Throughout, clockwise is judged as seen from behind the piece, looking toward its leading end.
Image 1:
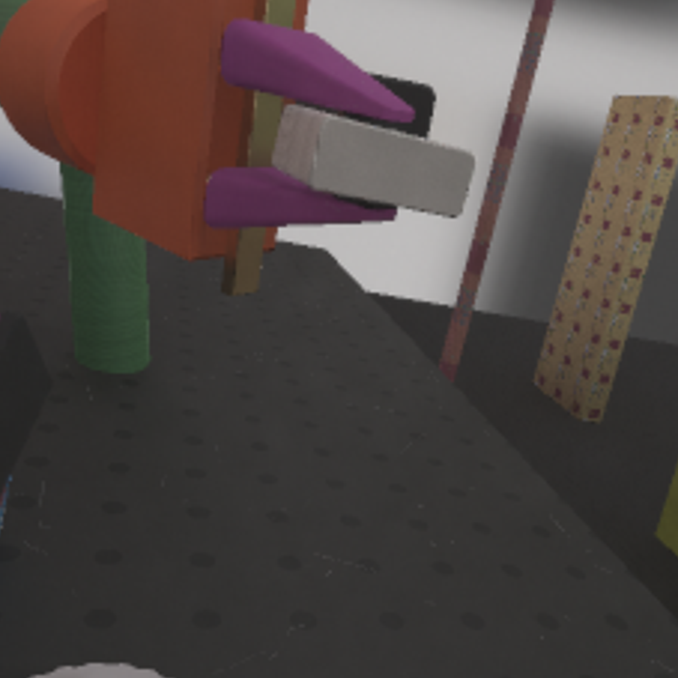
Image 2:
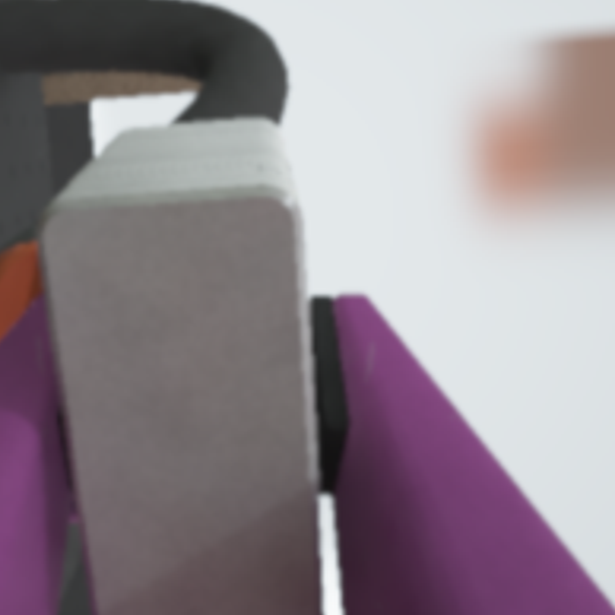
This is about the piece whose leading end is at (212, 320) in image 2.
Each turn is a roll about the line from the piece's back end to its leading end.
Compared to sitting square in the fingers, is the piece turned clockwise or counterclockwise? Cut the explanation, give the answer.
Counterclockwise
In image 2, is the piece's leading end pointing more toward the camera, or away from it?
Away
